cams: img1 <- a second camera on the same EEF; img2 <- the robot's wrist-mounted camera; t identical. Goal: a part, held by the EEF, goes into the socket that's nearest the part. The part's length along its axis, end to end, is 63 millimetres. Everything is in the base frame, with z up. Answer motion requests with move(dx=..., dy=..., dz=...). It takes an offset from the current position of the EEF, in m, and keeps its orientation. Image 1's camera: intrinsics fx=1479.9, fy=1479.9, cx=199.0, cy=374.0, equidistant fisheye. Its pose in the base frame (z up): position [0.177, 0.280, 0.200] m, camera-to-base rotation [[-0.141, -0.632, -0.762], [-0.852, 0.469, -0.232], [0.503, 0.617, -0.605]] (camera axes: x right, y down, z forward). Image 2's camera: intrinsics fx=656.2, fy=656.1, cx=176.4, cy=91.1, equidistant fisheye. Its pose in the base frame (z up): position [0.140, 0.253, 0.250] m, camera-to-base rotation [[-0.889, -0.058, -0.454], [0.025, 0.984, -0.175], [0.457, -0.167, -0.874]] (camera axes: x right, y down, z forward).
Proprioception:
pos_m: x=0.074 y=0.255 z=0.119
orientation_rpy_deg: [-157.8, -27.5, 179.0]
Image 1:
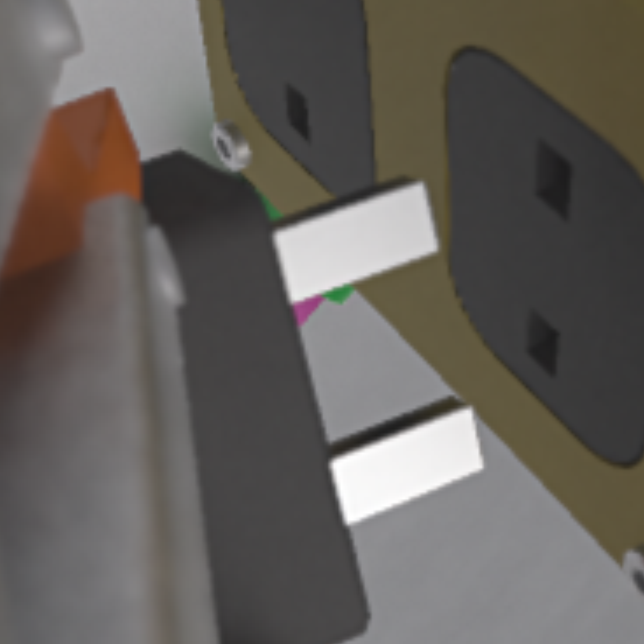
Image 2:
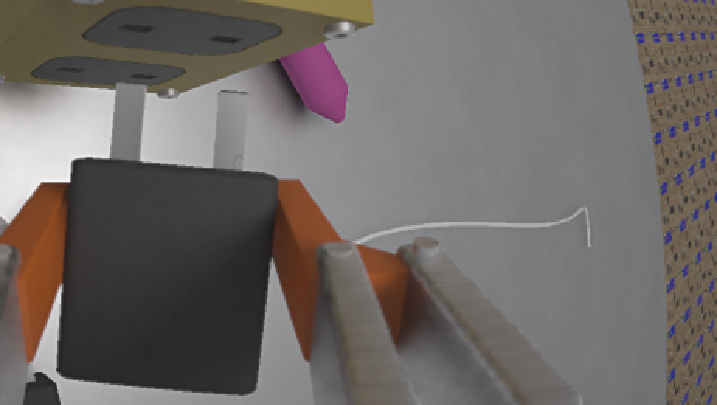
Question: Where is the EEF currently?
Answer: x=0.074 y=0.255 z=0.119

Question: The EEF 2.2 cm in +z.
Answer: move(dx=0.000, dy=0.000, dz=0.022)
